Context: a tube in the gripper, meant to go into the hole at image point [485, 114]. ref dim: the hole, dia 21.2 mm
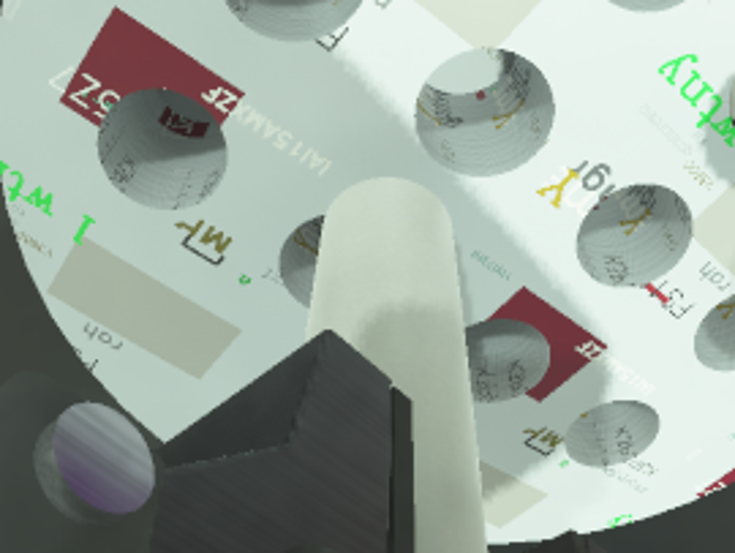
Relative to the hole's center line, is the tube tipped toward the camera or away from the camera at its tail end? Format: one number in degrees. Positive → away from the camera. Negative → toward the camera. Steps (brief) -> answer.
Leading end at (387, 231)
20 mm back along its center line: (385, 318)
If it were straight, that would be at (390, 320)
The difference has a component of 3.0 px toward the camera
At about 6.44 px/mm, that's 3.0 / 6.44 = 0.5 mm
Its tail end leans asin(0.5 / 20) = 1° that way, so its leading end points away from the camera
So: -1
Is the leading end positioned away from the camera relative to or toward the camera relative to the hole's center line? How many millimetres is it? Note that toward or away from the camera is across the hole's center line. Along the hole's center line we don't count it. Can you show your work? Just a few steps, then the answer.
Leading end at (387, 231), hole at (485, 114)
Gap along the axis ≈ 11.8 mm
Pushed straight in, it lands at (386, 190)
Its miss has a component of 59.5 px away from the camera
Scale that way ≈ 5.85 px/mm
Offset = 59.5 / 5.85 = 10.2 mm
So: Away, 10.2 mm
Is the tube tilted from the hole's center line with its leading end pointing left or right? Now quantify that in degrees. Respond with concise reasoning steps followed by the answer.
Leading end at (387, 231)
20 mm back along its center line: (385, 318)
If it were straight, that would be at (390, 320)
The difference has a component of 4.0 px left
At about 8.23 px/mm, that's 4.0 / 8.23 = 0.5 mm
Its tail end leans asin(0.5 / 20) = 1° that way, so its leading end points right
So: Right, 1°
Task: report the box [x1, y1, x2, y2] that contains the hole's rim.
[414, 48, 554, 177]
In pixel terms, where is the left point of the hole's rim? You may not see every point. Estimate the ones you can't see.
(415, 125)
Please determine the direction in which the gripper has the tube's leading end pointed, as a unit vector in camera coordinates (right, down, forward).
[0.00, -0.54, 0.84]
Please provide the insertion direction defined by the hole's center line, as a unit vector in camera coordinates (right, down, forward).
[-0.03, -0.56, 0.83]
